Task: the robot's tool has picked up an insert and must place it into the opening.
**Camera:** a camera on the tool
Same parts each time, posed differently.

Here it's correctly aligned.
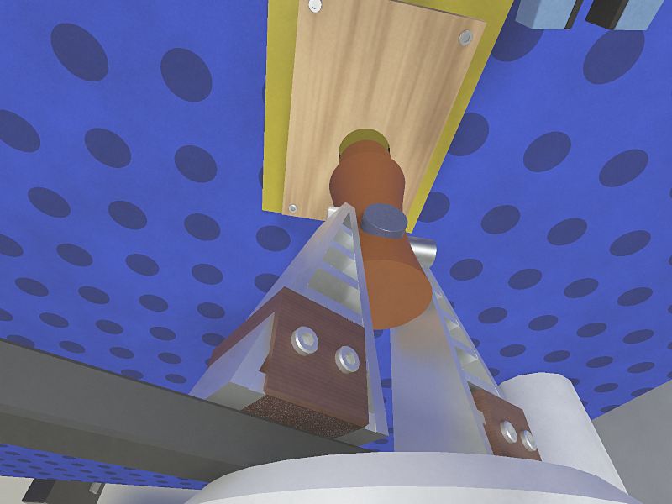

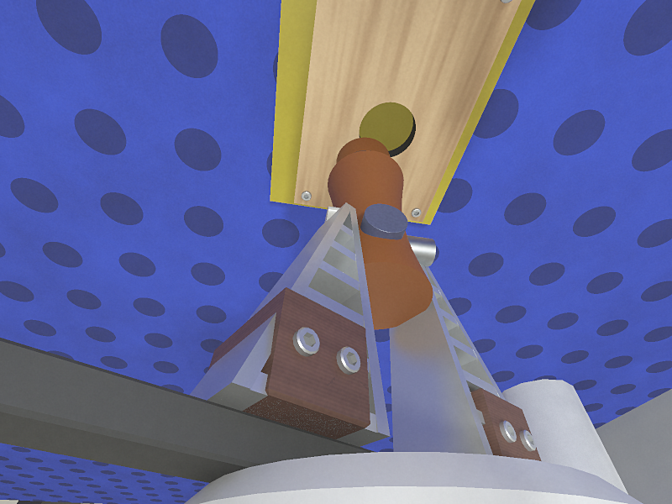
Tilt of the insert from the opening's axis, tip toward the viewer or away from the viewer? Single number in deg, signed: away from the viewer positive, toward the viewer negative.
-2
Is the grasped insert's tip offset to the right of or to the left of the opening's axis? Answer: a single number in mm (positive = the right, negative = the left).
-12.4
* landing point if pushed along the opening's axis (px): (362, 158)
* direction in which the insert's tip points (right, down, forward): [0.01, -0.70, 0.71]
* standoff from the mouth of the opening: 2.8 mm
